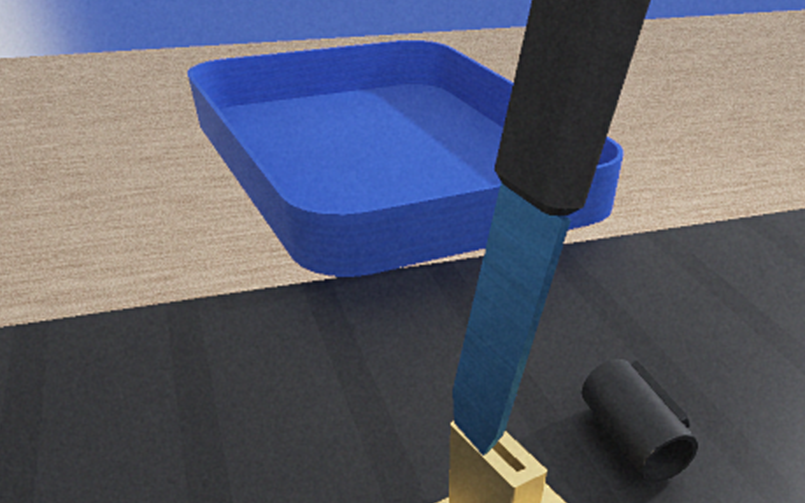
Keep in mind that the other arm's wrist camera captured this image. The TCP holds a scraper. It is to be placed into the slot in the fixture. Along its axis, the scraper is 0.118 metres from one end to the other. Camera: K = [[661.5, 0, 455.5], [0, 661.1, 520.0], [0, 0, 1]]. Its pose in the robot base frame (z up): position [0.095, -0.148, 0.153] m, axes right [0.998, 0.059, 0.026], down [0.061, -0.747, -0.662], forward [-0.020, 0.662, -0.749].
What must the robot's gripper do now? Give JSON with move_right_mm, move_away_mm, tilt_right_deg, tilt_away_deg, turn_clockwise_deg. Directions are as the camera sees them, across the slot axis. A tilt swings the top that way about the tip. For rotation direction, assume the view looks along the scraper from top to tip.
{"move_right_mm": 6.7, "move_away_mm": 0.9, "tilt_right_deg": -10, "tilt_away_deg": -5, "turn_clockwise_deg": -2}

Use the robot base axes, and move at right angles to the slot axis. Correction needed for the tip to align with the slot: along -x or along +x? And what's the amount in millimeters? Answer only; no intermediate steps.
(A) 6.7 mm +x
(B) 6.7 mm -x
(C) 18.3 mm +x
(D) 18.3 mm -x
A

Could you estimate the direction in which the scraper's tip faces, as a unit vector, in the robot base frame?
[-0.17, -0.09, -0.98]

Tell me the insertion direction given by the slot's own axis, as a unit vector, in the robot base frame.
[0.00, 0.00, -1.00]

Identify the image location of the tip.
(469,439)

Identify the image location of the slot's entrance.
(497,446)

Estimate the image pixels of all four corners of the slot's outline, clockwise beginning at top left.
(469,426), (478,422), (526,468), (516,472)

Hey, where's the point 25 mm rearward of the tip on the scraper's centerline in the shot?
(494,347)

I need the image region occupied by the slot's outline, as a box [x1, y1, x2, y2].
[469, 422, 526, 472]

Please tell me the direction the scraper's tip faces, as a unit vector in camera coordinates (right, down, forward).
[-0.20, 0.70, 0.68]

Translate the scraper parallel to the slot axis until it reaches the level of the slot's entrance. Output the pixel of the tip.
(469,446)

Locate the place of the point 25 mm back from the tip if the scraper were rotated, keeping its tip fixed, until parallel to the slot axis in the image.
(474,350)

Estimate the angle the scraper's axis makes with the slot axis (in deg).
11
